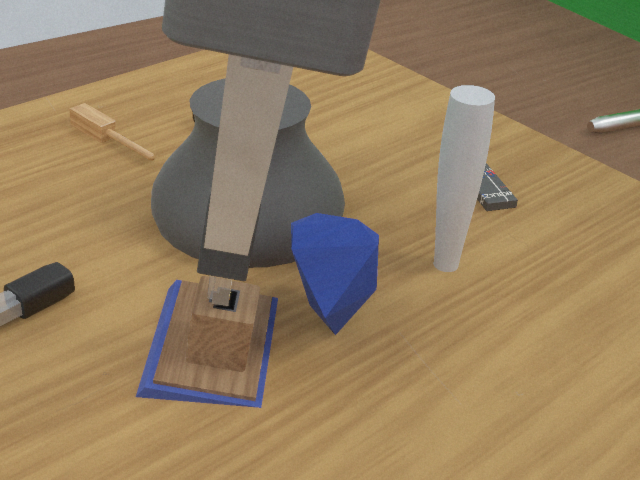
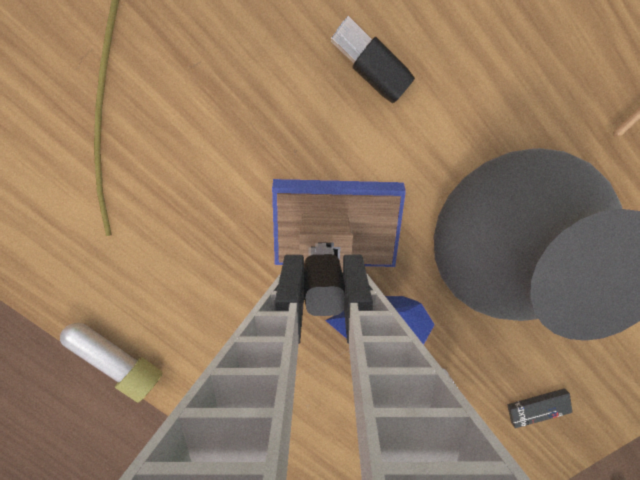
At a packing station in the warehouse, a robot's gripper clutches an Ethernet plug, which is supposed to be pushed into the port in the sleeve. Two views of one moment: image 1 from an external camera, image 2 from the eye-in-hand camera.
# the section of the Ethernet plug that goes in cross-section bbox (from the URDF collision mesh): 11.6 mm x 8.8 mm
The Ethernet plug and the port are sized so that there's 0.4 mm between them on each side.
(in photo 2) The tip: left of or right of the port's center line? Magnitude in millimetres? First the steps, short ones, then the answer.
Tip at (320, 253), port at (325, 255)
Gap along the axis ≈ 2.7 mm
Pushed straight in, it lands at (320, 251)
Its miss has a component of 4.6 px left
Scale that way ≈ 2.03 px/mm
Offset = 4.6 / 2.03 = 2.3 mm
Final answer: 2.3 mm left
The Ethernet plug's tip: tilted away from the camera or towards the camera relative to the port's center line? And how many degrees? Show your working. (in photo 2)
If it were straight, the Ethernet plug would be seen about 27° from end-on
It's seen about 25° from end-on
Its tail end leans 27 - 25 = 2° towards the camera, so its tip points away from the camera
Final answer: 2 deg away
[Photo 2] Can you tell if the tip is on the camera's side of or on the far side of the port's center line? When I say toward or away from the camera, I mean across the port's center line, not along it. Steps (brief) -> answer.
Photo 2: tip at (320, 253), port at (325, 255)
Photo 1: tip at (221, 296), port at (226, 299)
Let g be the gap along the axis, d the offset away from photo 2's camera, and s the offset to the right in photo 2
s ≈ -2.3 mm
In photo 2 it looks -0.9 mm out along the axis: 0.46 g + 0.89 d + 0.01 s = -0.9
In photo 1 it looks 0.6 mm out along the axis: 0.78 g + 0.02 d + 0.62 s = 0.6
Solving: g = 2.7 mm, d = -2.4 mm
Final answer: camera's side
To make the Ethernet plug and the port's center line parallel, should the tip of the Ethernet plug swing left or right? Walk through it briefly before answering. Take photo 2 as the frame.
Tip at (320, 253)
30 mm back along its center line: (323, 285)
If it were straight, that would be at (321, 287)
The difference has a component of 2.2 px right
At about 2.49 px/mm, that's 2.2 / 2.49 = 0.9 mm
Its tail end leans asin(0.9 / 30) = 2° that way, so its tip points left
Final answer: right
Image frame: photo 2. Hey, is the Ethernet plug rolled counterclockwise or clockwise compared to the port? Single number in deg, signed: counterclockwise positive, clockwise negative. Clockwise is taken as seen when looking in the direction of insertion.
2
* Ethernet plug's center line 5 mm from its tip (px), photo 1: (222, 286)
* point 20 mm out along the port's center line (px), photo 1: (233, 260)
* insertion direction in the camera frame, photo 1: [-0.18, 0.81, 0.56]
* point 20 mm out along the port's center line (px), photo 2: (326, 275)
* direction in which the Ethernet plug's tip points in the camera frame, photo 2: [-0.05, -0.39, 0.92]
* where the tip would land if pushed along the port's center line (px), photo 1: (220, 301)
